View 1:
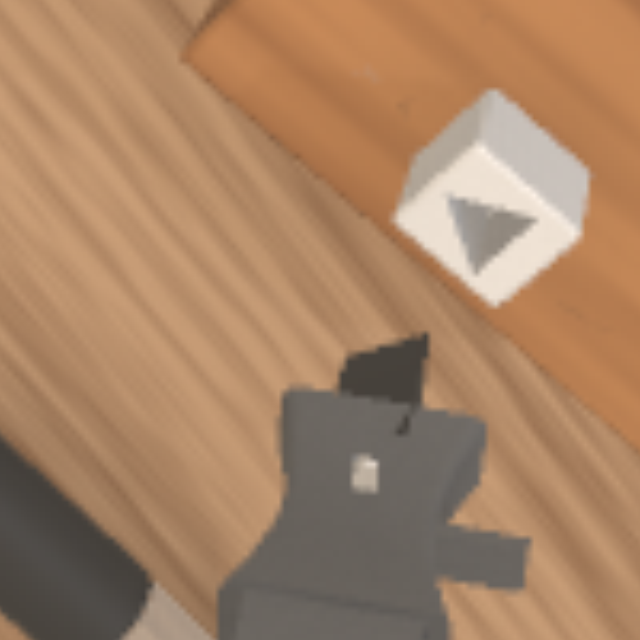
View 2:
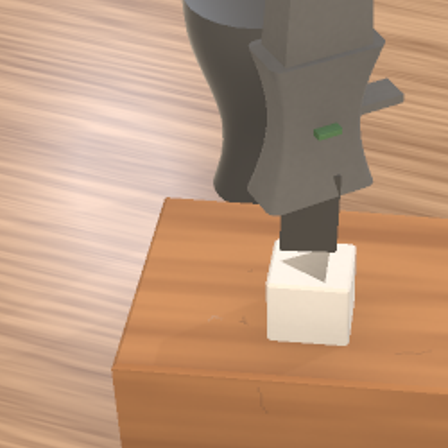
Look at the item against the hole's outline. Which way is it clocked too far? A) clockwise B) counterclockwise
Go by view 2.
B
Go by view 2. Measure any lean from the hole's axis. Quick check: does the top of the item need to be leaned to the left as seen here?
Yes.
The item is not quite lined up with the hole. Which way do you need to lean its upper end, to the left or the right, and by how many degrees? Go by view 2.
To the left, 2°
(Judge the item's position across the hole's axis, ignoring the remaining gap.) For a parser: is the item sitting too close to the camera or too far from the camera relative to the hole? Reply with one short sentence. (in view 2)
It is too close to the camera.
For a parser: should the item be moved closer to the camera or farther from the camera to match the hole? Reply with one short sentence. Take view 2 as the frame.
It should be moved farther from the camera.
